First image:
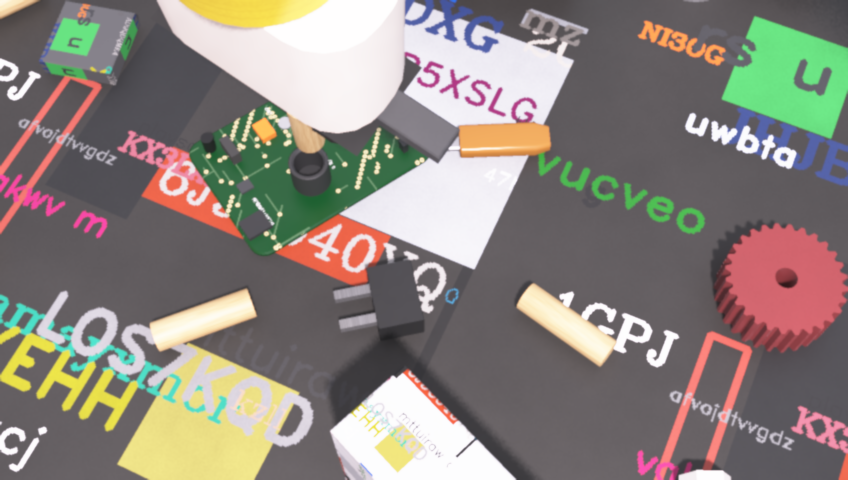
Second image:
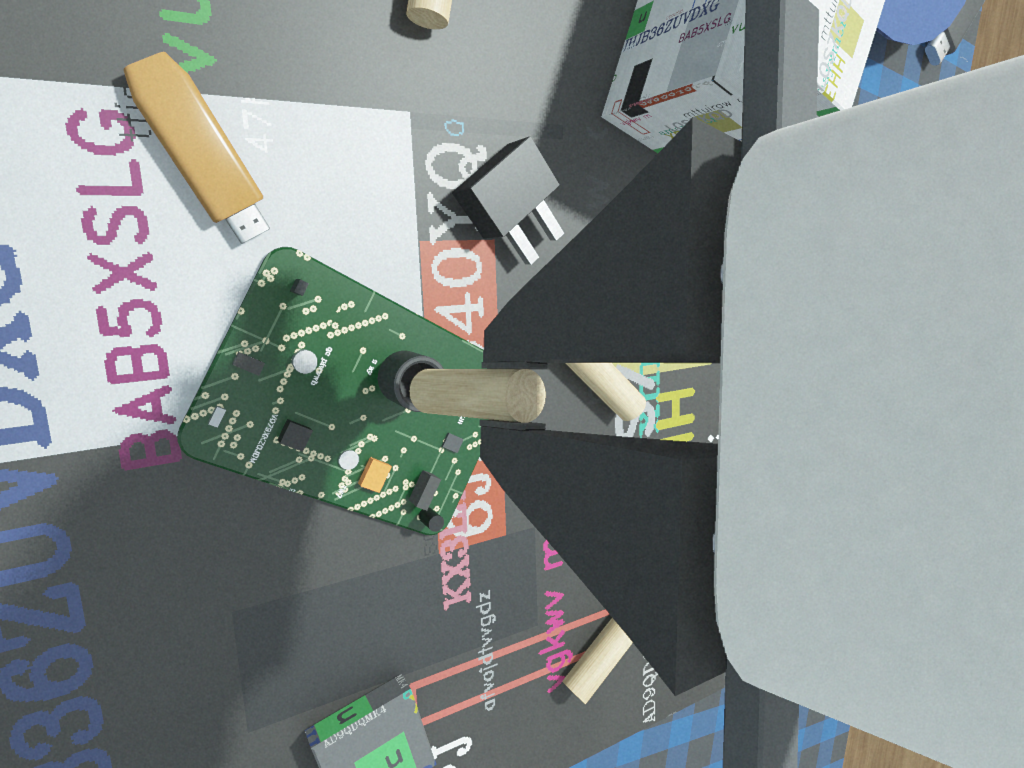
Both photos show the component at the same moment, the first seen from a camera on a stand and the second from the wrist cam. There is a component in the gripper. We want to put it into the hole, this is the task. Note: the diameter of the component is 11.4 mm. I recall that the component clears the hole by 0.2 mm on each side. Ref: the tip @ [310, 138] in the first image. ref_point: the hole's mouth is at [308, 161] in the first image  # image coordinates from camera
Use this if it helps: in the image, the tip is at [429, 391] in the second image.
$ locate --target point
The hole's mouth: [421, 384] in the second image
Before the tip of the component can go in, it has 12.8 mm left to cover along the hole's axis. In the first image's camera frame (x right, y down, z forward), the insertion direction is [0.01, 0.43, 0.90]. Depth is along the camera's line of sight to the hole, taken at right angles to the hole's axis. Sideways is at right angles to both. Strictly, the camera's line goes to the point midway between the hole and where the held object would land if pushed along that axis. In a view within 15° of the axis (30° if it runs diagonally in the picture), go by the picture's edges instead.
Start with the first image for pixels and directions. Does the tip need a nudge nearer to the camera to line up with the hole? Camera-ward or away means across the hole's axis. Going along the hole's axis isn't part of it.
yes
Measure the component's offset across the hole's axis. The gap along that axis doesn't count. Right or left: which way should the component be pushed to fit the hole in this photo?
It should be pushed to the left.
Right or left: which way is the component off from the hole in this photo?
It's off to the right.
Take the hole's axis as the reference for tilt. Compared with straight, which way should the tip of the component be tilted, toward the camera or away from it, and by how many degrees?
Toward the camera, 12°
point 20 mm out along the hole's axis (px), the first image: [302, 135]
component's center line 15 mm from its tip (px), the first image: [306, 125]
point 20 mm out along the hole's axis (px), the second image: [452, 396]
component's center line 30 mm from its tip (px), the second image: [502, 394]
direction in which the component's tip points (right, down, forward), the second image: [-0.64, -0.02, 0.77]
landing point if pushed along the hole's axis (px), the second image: [410, 383]
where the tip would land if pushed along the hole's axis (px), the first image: [313, 155]
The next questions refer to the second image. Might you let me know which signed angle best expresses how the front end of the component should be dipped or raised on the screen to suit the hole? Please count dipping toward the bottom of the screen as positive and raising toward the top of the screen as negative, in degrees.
-11°
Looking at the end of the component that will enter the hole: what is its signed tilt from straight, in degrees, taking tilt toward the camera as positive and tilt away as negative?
6°
